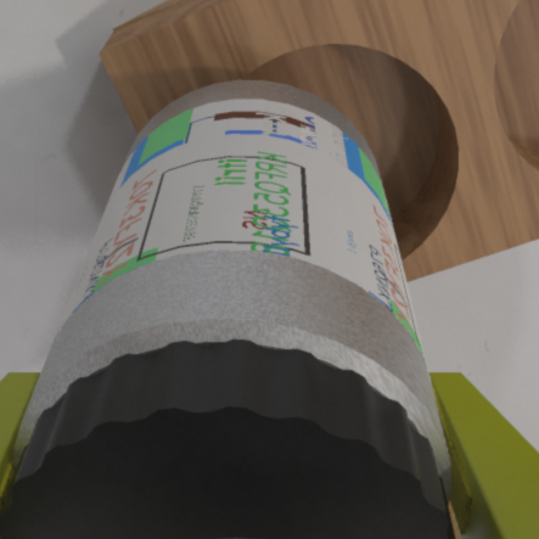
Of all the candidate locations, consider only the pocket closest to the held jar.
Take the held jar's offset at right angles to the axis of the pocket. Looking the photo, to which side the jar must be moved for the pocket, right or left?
Right
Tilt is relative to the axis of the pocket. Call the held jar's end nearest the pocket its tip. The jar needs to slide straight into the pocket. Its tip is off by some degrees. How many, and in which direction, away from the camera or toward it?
3 degrees, toward the camera.
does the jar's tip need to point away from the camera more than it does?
yes
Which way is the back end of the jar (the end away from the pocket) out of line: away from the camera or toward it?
Away from the camera
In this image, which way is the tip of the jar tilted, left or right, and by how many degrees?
Right, 3 degrees
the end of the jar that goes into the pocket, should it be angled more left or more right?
left
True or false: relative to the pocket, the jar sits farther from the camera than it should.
True
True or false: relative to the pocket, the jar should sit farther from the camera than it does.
False
